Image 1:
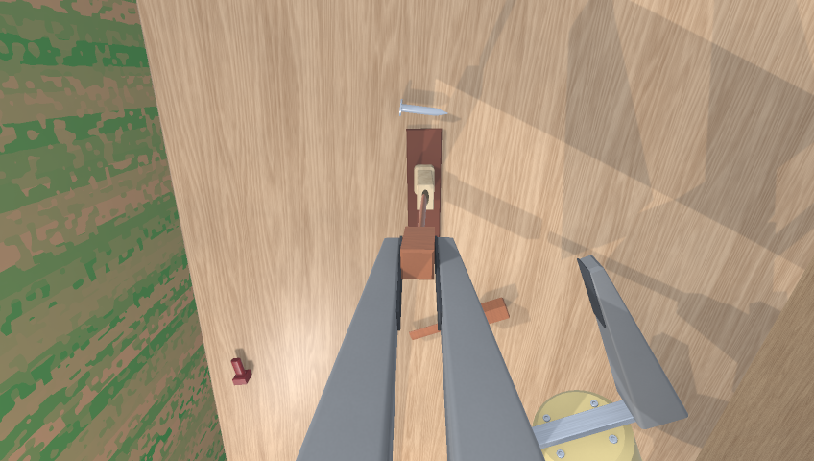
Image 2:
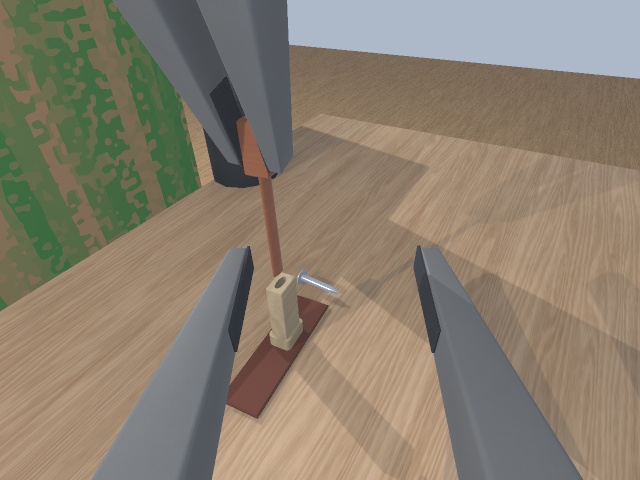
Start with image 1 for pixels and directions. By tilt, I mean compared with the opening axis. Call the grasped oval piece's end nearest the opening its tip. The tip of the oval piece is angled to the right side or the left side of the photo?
It is angled to the right side.
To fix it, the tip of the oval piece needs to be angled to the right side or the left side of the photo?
It needs to be angled to the left side.
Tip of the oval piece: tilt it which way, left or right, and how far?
2.4° to the left
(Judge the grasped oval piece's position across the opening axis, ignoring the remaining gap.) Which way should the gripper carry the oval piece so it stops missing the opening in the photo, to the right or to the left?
It should carry it to the right.
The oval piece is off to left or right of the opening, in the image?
Left
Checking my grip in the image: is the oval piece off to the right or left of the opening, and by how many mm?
Left, 1 mm
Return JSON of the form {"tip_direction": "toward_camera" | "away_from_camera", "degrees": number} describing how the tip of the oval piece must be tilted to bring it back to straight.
{"tip_direction": "toward_camera", "degrees": 2.5}
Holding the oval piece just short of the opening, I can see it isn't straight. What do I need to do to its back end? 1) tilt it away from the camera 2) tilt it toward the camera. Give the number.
1
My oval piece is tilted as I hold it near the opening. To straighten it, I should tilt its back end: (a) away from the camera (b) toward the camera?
a
